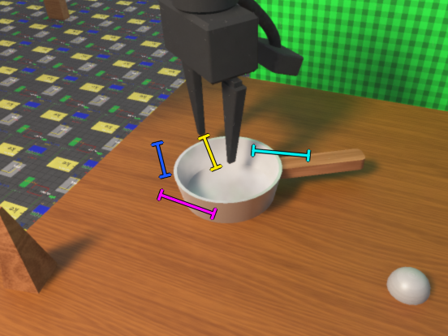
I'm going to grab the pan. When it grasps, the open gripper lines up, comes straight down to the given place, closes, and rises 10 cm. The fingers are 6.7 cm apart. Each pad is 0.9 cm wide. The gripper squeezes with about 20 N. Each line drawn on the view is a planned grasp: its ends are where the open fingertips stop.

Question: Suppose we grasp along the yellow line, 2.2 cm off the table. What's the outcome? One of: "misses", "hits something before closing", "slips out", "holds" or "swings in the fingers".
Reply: swings in the fingers
